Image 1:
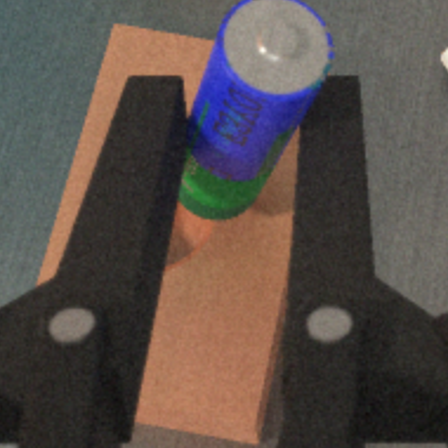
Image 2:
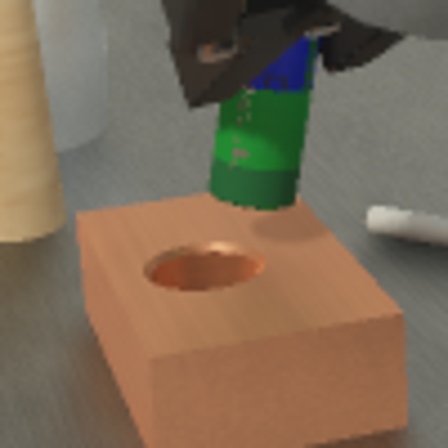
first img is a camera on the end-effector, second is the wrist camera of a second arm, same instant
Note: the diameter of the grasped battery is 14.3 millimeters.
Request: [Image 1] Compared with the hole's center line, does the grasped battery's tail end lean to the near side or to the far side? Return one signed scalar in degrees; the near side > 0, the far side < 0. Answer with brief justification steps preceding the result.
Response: Tip at (216, 177)
50 mm back along its center line: (276, 44)
If it were straight, that would be at (191, 27)
The difference has a component of 31.8 px to the near side
At about 7.39 px/mm, that's 31.8 / 7.39 = 4.3 mm
Its tail end leans asin(4.3 / 50) = 5° that way, so its tip points to the far side
So: 5

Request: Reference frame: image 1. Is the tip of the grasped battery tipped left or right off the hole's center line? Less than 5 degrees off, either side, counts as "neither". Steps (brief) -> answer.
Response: Tip at (216, 177)
50 mm back along its center line: (276, 44)
If it were straight, that would be at (191, 27)
The difference has a component of 78.1 px right
At about 8.32 px/mm, that's 78.1 / 8.32 = 9.4 mm
Its tail end leans asin(9.4 / 50) = 11° that way, so its tip points left
So: left

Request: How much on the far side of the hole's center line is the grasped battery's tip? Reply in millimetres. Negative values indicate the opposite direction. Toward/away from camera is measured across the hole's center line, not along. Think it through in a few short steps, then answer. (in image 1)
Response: Image 1: tip at (216, 177), hole at (153, 214)
Image 2: tip at (251, 197), hole at (204, 266)
Let g be the gap along the axis, d the offset away from image 1's camera, and s the offset to the right in image 1
s ≈ 10.8 mm
In image 1 it looks 2.6 mm out along the axis: 0.35 g + 0.93 d - 0.07 s = 2.6
In image 2 it looks 10.4 mm out along the axis: 0.93 g + 0.3 d + 0.23 s = 10.4
Solving: g = 8.4 mm, d = 0.5 mm
So: 0.5

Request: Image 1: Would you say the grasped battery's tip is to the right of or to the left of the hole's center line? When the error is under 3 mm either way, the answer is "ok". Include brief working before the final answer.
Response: Tip at (216, 177), hole at (153, 214)
Gap along the axis ≈ 8.4 mm
Pushed straight in, it lands at (219, 195)
Its miss has a component of 68.1 px right
Scale that way ≈ 6.29 px/mm
Offset = 68.1 / 6.29 = 10.8 mm
So: right
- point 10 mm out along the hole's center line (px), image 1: (146, 192)
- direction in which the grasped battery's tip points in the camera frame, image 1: [-0.25, 0.39, 0.88]
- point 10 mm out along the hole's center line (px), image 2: (200, 206)
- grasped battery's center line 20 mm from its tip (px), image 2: (269, 77)
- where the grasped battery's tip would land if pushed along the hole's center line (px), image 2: (254, 245)
